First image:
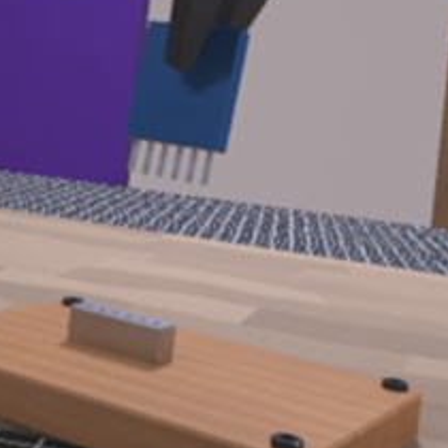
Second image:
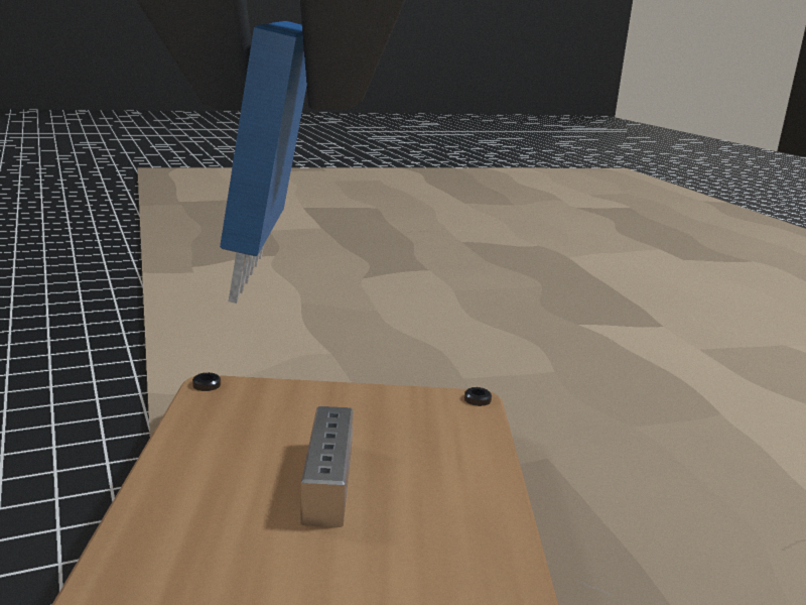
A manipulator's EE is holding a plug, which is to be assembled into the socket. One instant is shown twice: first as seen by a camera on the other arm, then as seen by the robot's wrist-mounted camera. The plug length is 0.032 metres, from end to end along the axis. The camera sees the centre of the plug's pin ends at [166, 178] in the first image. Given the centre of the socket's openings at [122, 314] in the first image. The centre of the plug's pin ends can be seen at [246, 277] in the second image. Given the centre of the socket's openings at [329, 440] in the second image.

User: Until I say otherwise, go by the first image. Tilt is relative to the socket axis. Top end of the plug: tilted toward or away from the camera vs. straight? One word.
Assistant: away
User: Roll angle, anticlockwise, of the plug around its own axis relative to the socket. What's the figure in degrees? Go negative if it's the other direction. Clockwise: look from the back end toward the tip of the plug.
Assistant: 0.0
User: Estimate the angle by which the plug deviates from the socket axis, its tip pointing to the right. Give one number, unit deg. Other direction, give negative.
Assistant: -5.7
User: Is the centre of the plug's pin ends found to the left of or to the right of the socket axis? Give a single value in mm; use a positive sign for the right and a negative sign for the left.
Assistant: 6
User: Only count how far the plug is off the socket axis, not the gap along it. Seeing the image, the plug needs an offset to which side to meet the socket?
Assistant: The left
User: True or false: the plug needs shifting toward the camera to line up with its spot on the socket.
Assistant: False
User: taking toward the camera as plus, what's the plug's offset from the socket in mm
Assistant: +16 mm
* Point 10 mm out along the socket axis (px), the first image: [128, 269]
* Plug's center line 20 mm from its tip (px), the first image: [186, 83]
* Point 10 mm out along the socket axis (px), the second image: [331, 385]
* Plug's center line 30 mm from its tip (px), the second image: [285, 47]
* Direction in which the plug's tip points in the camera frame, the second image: [-0.23, 0.91, 0.35]
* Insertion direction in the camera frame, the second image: [-0.06, 0.94, 0.35]
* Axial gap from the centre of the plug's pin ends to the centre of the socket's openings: 32 mm
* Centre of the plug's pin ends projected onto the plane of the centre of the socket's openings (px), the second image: [247, 483]
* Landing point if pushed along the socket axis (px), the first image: [148, 334]
